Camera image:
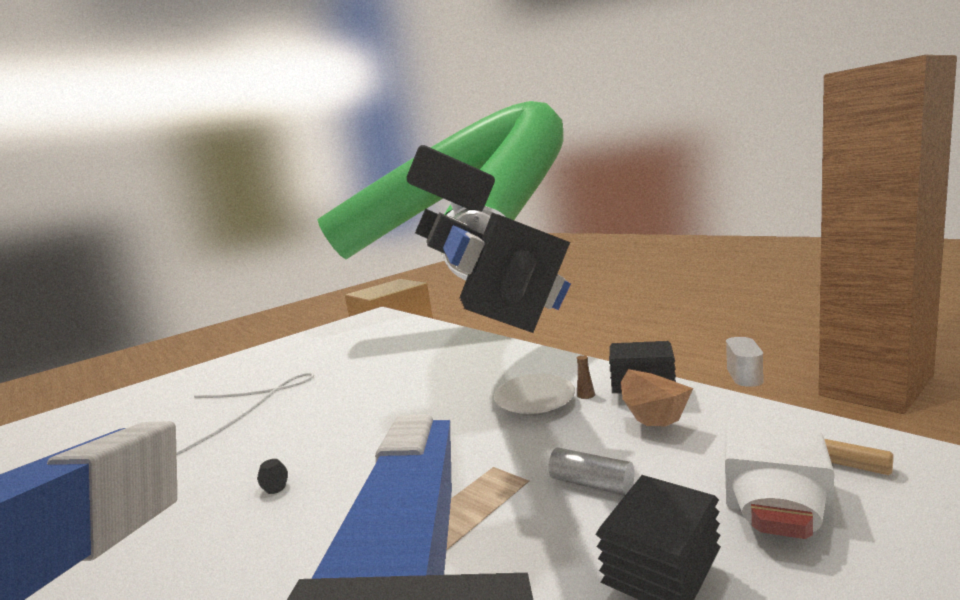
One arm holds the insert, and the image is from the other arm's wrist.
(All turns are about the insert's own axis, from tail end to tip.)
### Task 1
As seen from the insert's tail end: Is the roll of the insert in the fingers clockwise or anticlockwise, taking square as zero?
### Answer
Clockwise

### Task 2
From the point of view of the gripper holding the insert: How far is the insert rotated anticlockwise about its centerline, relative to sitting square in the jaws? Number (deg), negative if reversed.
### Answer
-4

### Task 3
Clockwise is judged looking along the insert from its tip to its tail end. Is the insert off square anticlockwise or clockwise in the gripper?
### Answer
Anticlockwise
